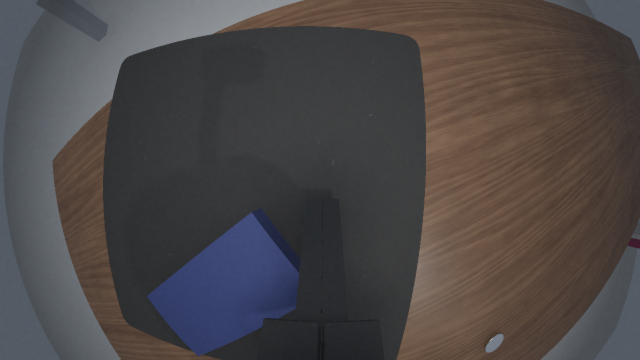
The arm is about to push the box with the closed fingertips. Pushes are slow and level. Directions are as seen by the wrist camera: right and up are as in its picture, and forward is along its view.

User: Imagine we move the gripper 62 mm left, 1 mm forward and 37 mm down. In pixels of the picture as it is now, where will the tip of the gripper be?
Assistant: (233, 259)

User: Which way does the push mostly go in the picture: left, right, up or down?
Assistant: left

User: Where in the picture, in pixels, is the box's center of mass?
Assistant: (222, 294)

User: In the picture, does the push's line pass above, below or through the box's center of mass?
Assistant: Above it

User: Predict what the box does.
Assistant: It slides, and turns counterclockwise by about 5° (seen from above).

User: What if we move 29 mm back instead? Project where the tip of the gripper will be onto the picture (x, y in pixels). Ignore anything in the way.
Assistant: (323, 216)

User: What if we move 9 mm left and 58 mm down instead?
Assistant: (309, 291)

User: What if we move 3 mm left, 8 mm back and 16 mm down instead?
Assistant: (317, 237)

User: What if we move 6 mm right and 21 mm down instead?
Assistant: (331, 241)
